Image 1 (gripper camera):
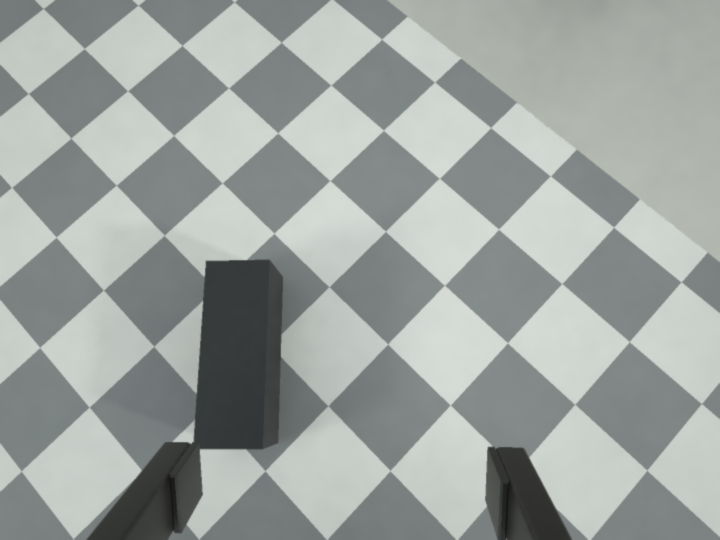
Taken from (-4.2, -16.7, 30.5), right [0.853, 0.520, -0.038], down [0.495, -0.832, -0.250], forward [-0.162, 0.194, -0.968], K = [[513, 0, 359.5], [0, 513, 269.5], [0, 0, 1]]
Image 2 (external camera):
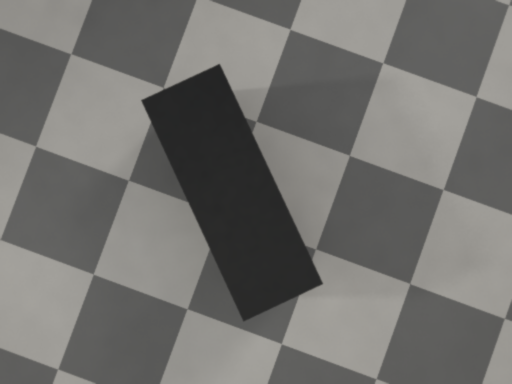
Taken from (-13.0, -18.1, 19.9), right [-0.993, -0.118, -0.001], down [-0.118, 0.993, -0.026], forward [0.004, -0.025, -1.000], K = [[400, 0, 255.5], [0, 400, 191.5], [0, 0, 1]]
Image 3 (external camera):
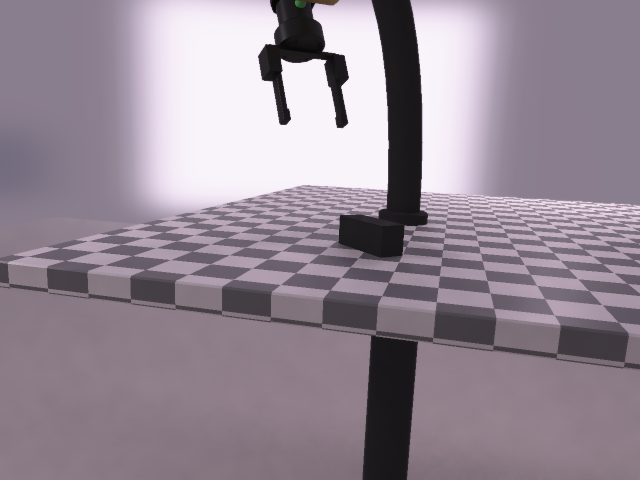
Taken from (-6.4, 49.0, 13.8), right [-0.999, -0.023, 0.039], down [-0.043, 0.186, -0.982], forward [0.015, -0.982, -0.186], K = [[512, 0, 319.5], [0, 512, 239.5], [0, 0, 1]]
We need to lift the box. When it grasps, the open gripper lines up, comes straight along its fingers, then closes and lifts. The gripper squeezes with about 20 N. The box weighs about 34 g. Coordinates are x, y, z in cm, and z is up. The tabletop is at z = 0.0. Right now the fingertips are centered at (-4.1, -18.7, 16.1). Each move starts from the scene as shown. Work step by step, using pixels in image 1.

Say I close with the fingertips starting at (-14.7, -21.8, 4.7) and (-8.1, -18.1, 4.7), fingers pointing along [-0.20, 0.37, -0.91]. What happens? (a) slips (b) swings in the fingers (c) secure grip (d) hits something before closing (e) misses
Open fingertips: (147, 379) and (296, 386)
Their height above the table: 4.7 cm
Way in: clear.
Between the pads: nothing. They close 0.4 cm short of it.
Answer: e

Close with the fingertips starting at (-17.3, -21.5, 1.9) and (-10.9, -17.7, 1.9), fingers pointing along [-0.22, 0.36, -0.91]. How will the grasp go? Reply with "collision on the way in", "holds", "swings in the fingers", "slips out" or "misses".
Open fingertips: (134, 352) and (266, 353)
Their height above the table: 1.9 cm
Way in: a finger hits the box at (259, 384).
Answer: collision on the way in

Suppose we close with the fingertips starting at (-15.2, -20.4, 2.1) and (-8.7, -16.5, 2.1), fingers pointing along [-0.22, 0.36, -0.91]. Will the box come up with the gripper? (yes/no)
Open fingertips: (175, 354) and (309, 355)
Their height above the table: 2.1 cm
Way in: clear.
The fingers overlap it by 2.5 cm from their tips.
Width at the pads: 3.5 cm
Once gripped, the pads press on it head-on.
Weight: about 34 g
Center of mass: (242, 354)
The pads can hold that.
Answer: yes

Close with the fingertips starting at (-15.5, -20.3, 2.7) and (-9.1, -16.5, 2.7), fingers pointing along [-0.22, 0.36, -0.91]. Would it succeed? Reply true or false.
Open fingertips: (166, 349) and (303, 350)
Their height above the table: 2.7 cm
Way in: clear.
The fingers overlap it by 1.8 cm from their tips.
Width at the pads: 3.4 cm
Once gripped, the pads press on it head-on.
Weight: about 34 g
Center of mass: (242, 354)
The pads can hold that.
Answer: true

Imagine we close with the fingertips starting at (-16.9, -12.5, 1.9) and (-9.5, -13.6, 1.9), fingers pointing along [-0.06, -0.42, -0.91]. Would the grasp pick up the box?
Open fingertips: (231, 226) and (326, 304)
Their height above the table: 1.9 cm
Way in: clear.
The fingers overlap it by 0.9 cm from their tips.
They meet a corner or a slope.
That's too steep for friction to hold.
Answer: No.
